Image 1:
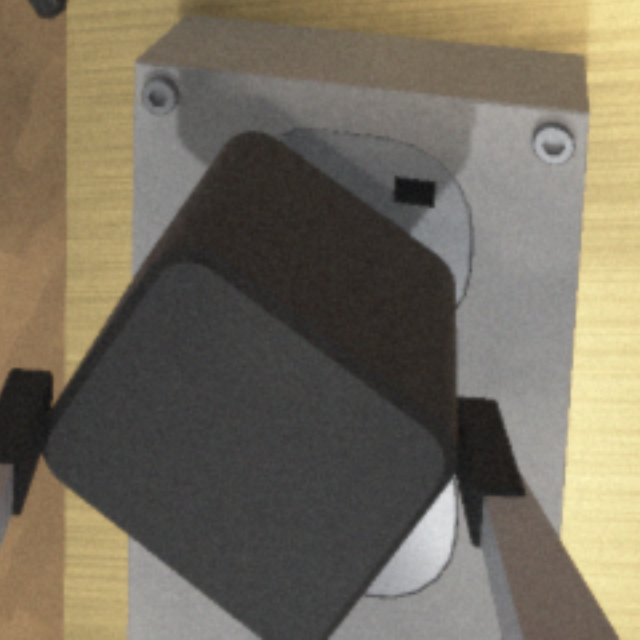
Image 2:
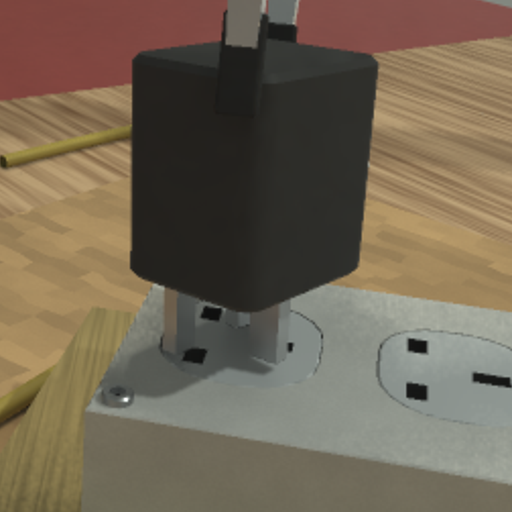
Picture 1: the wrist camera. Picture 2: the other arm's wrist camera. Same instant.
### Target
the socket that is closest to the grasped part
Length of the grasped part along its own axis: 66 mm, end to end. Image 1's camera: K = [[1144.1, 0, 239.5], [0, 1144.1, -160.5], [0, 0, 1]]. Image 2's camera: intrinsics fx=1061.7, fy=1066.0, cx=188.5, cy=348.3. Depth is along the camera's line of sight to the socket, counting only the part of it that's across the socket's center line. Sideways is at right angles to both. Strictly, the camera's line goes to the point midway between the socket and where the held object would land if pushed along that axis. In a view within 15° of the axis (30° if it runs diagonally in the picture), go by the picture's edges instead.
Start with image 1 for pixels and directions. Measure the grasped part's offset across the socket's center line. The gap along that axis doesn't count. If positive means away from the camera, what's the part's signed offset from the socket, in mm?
+2.8 mm

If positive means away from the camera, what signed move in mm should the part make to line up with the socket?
-2.8 mm

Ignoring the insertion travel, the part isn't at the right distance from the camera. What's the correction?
Bring it closer to the camera.

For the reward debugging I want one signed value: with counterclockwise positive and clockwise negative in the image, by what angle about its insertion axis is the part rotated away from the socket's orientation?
-31°

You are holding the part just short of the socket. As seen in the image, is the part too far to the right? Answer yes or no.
No

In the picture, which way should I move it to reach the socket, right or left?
right

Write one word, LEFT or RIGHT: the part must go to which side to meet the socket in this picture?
RIGHT

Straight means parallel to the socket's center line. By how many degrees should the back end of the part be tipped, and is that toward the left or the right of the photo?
3°, toward the left.

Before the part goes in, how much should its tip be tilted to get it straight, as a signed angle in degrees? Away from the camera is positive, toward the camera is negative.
-5°
